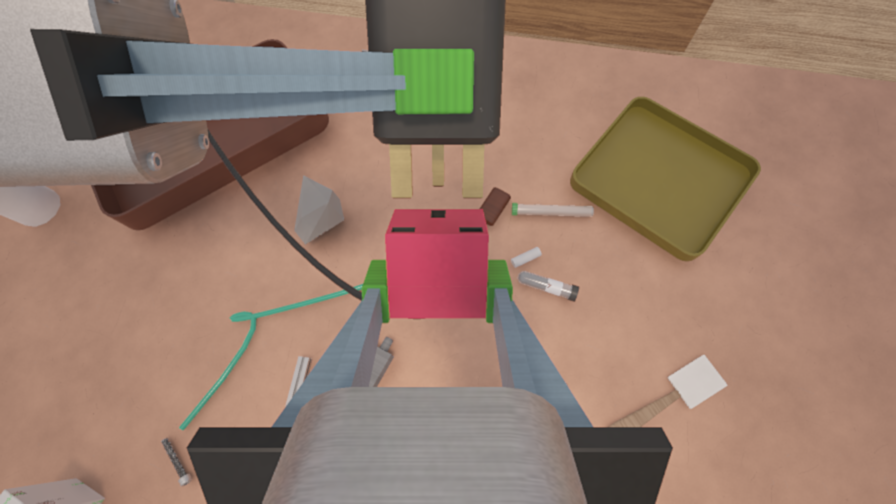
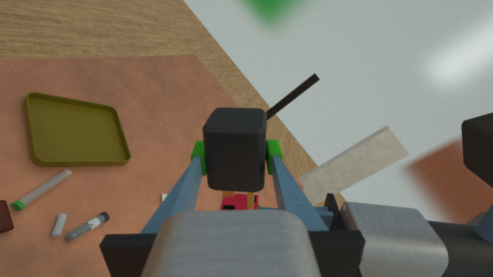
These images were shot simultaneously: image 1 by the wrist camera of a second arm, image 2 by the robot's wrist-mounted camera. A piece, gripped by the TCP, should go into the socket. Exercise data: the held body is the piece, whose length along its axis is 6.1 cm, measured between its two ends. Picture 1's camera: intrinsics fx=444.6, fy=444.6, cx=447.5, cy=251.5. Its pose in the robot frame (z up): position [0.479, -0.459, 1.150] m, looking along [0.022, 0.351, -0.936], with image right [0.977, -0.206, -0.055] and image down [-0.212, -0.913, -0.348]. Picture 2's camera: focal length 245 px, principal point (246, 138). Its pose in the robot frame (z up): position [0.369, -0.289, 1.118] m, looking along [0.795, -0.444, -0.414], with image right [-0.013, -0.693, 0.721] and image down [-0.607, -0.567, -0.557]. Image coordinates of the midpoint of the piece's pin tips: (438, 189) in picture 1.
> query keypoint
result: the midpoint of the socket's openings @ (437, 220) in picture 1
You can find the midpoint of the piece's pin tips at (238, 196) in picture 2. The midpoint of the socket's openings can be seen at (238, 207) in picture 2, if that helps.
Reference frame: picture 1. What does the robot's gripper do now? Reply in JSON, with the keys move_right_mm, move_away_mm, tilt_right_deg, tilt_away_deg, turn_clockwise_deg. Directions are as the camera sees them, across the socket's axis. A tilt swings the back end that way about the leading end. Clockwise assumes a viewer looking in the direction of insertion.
{"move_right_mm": -0.2, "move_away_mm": 0.2, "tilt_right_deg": 0, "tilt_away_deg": 0, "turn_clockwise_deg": 0}
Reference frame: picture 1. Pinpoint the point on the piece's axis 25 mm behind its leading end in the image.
(437, 111)
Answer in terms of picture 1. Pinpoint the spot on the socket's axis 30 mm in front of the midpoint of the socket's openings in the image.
(436, 130)
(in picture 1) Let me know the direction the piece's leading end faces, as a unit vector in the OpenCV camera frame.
[0.00, 0.92, 0.38]
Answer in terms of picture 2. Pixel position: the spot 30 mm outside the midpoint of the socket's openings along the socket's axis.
(237, 174)
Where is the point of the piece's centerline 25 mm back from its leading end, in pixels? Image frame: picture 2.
(238, 167)
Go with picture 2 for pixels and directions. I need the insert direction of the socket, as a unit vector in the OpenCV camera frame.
[0.00, 0.89, 0.45]
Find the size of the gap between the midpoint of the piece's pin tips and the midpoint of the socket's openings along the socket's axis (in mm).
10.9
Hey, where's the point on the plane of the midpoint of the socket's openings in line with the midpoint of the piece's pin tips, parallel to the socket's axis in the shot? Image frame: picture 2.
(239, 207)
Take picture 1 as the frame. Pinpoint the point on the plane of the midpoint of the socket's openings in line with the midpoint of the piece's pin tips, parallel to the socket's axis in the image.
(438, 220)
